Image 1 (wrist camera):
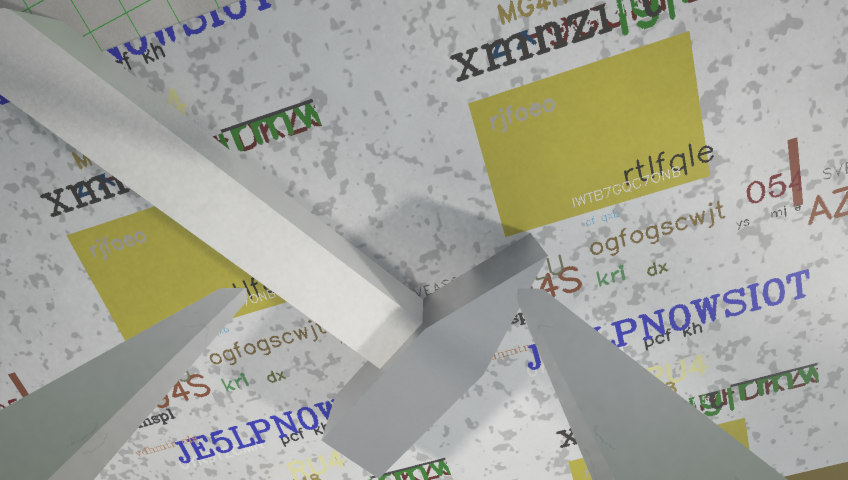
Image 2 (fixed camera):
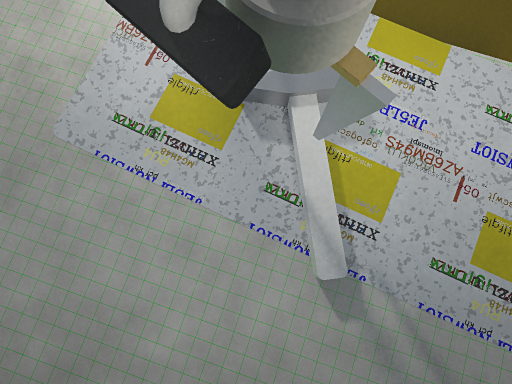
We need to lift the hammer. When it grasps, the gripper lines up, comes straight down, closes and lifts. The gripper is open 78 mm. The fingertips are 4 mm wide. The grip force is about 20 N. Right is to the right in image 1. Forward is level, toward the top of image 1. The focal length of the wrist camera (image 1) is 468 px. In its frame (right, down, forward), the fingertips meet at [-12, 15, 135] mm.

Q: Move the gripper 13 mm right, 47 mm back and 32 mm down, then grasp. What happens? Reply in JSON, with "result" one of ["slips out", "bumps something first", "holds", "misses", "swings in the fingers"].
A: {"result": "misses"}
